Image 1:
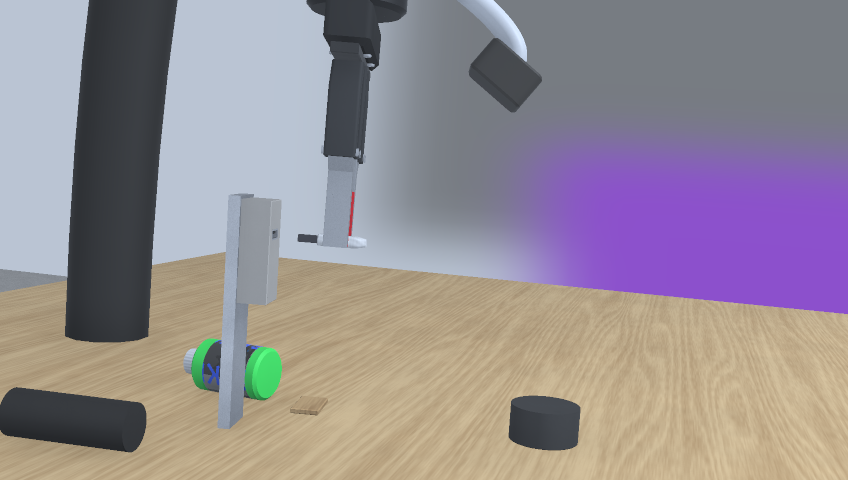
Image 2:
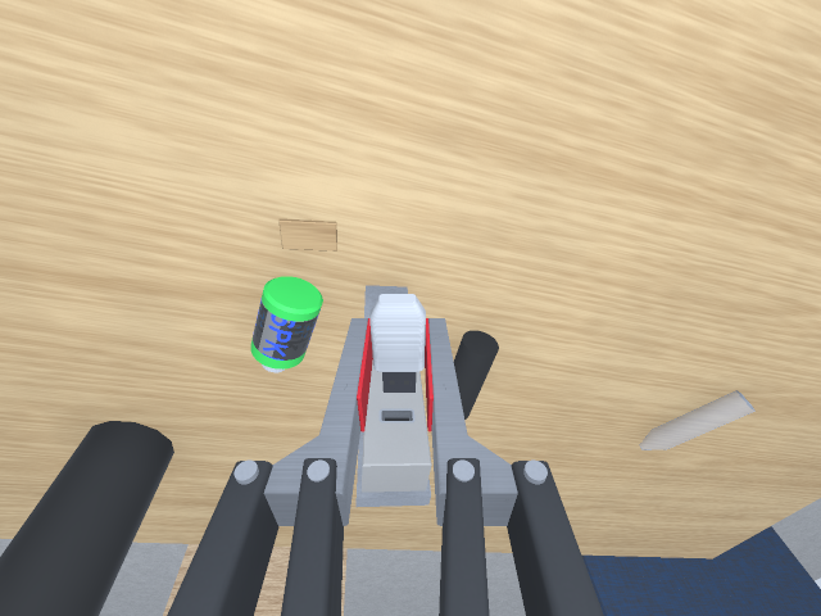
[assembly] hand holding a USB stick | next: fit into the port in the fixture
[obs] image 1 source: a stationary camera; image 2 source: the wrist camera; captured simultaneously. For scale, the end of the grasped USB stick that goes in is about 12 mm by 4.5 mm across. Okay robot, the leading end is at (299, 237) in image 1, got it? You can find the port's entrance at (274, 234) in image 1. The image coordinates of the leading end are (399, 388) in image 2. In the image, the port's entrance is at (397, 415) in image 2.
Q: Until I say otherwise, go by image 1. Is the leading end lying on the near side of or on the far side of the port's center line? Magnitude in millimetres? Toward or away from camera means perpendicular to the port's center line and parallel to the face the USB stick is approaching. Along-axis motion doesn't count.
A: 0 mm
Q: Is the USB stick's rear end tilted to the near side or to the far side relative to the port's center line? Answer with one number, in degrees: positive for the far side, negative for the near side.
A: 5
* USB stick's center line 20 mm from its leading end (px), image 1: (331, 240)
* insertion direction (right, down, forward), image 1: [-0.99, -0.07, 0.09]
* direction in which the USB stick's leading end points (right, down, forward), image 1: [-1.00, -0.08, 0.00]
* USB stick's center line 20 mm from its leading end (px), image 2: (398, 348)
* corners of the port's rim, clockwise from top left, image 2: (381, 410), (412, 410), (412, 420), (381, 420)
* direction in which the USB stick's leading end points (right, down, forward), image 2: [0.00, 0.81, 0.59]
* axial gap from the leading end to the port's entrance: 15 mm
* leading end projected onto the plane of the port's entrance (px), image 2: (396, 413)
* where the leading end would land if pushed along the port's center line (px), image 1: (274, 235)
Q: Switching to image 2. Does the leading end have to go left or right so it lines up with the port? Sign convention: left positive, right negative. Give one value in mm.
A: 0
